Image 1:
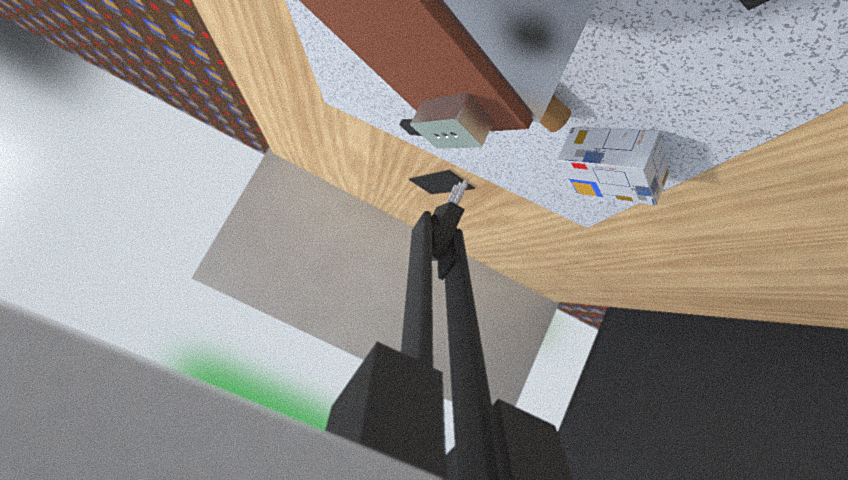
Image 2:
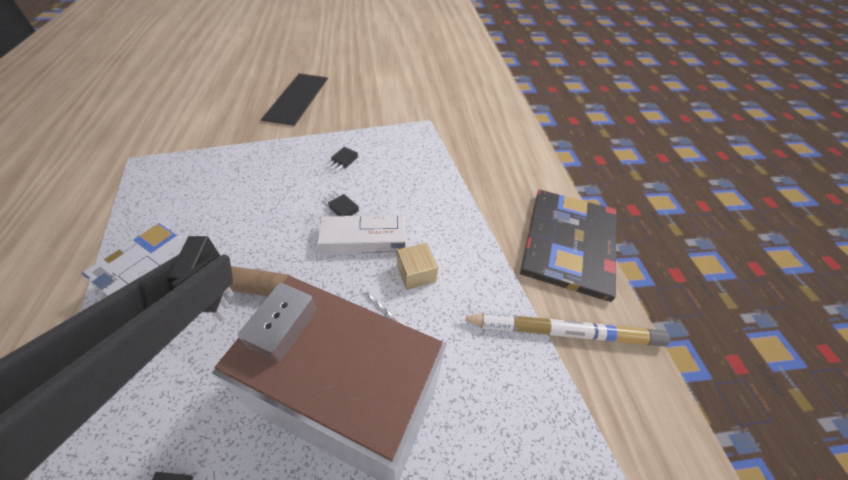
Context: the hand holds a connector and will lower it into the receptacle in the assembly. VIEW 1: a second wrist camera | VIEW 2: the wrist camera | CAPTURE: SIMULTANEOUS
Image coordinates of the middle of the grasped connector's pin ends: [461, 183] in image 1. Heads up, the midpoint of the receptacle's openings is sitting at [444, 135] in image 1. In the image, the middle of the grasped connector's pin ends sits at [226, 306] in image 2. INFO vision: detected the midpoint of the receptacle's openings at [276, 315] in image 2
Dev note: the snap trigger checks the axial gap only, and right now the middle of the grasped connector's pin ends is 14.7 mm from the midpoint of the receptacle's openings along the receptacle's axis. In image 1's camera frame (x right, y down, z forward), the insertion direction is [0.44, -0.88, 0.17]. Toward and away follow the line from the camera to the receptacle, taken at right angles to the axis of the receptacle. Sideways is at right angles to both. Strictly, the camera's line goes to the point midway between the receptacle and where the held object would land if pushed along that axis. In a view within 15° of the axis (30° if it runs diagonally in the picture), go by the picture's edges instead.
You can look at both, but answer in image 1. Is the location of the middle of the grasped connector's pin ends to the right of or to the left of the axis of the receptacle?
Right

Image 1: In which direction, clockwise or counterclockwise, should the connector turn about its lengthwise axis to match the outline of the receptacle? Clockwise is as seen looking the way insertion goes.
Clockwise
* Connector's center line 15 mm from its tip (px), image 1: [444, 219]
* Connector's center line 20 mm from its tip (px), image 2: [202, 275]
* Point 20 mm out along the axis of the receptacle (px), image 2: [262, 289]
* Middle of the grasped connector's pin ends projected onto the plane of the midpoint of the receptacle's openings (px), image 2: [239, 324]
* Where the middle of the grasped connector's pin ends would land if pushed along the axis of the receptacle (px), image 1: [478, 150]

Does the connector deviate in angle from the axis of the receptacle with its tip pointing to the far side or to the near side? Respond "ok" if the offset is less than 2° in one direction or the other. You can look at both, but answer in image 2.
ok

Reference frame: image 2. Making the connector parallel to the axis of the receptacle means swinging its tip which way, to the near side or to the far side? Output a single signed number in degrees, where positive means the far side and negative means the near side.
1
